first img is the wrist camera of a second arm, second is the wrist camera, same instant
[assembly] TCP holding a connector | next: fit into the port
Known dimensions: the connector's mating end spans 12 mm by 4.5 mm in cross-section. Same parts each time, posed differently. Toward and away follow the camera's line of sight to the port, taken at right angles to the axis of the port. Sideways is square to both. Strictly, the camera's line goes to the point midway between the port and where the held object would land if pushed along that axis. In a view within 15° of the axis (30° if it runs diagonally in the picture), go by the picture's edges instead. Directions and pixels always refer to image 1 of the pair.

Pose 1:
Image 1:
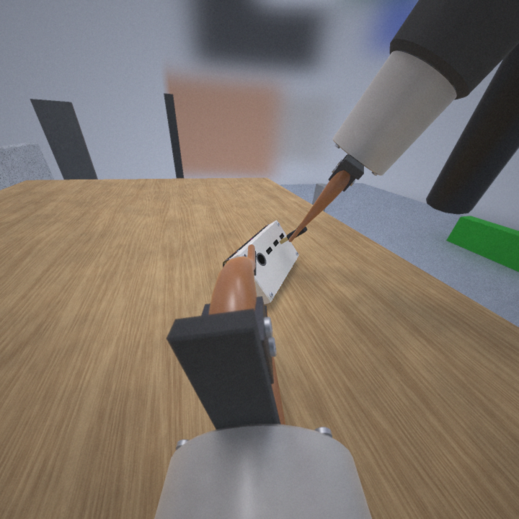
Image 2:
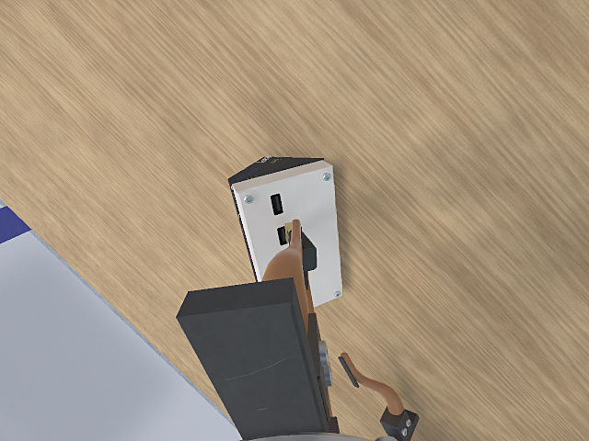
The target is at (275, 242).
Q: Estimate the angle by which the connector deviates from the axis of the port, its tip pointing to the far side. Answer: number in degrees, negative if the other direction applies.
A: -4
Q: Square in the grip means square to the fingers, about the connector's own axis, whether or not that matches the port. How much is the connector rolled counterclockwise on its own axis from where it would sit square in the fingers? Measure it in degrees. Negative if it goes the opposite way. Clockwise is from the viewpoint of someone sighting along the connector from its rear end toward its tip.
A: -8
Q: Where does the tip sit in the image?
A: (281, 241)
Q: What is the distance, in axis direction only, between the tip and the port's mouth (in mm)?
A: 5 mm

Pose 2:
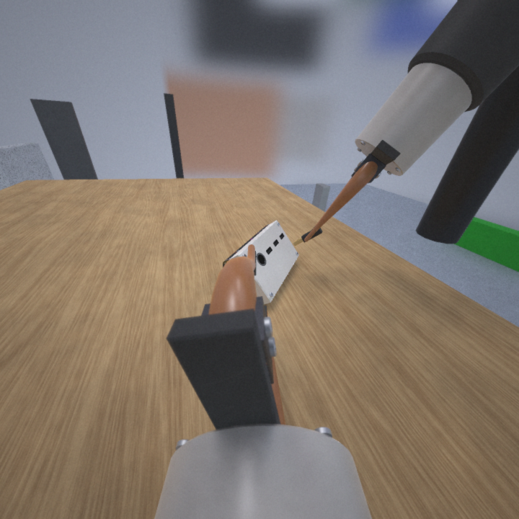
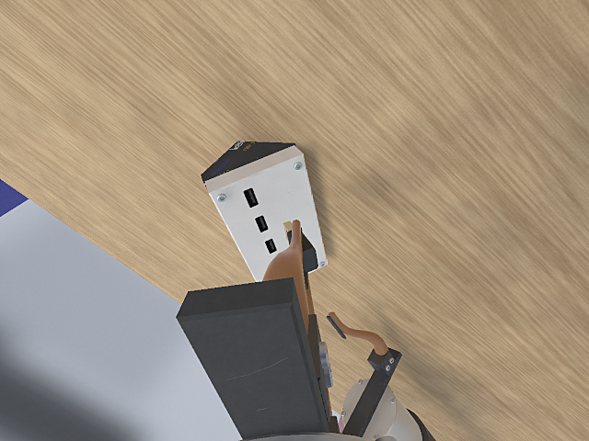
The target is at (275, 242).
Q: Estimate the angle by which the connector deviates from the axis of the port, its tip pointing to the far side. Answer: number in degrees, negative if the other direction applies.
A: -11
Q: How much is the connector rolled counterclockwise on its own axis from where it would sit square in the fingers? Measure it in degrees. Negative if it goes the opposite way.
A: 0
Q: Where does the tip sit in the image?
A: (294, 243)
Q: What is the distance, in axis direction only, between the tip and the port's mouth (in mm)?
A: 20 mm

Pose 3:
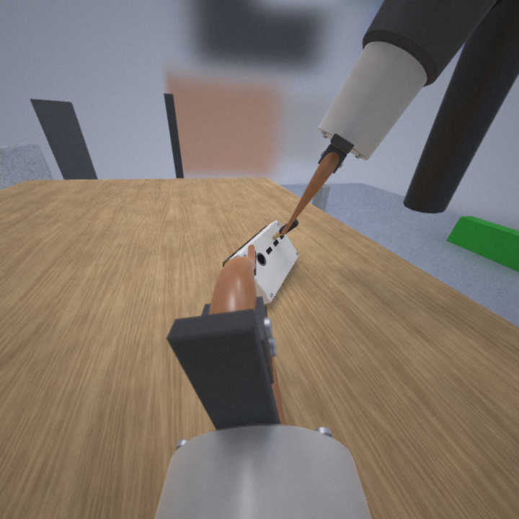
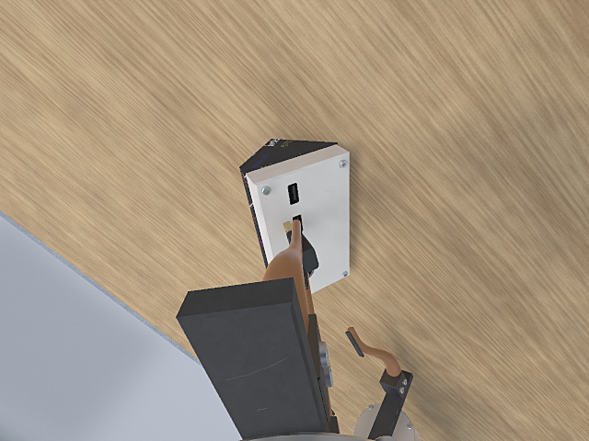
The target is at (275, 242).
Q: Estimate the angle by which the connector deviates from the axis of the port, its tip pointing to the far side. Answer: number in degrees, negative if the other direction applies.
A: -8
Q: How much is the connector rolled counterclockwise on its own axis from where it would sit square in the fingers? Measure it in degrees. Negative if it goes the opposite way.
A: 5
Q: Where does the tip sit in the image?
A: (273, 237)
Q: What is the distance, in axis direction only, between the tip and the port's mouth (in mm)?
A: 2 mm

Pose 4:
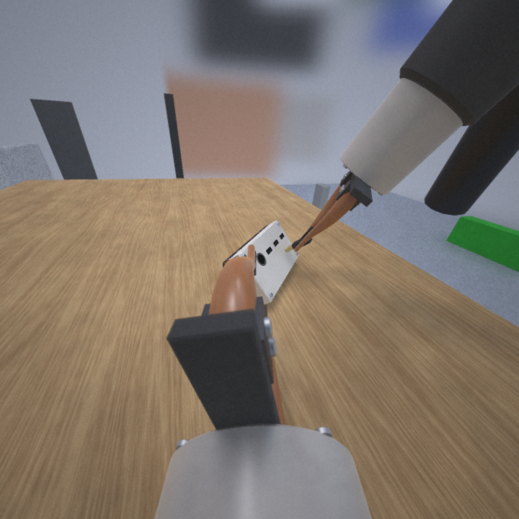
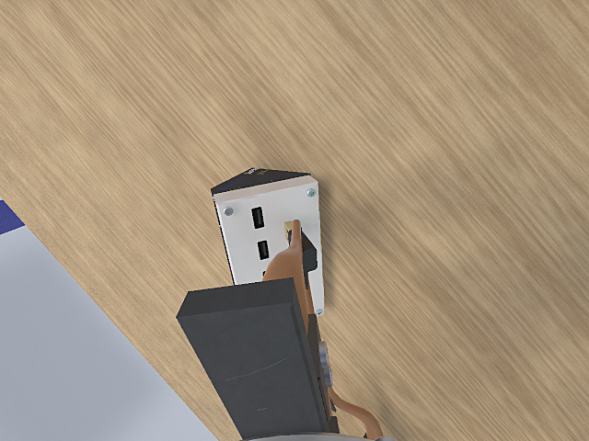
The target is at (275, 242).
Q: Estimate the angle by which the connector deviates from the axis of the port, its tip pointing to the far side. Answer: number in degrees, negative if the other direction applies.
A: 0
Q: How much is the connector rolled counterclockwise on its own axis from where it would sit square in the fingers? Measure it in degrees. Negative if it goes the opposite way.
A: -7
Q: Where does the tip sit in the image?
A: (286, 249)
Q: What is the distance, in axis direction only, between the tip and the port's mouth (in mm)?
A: 2 mm
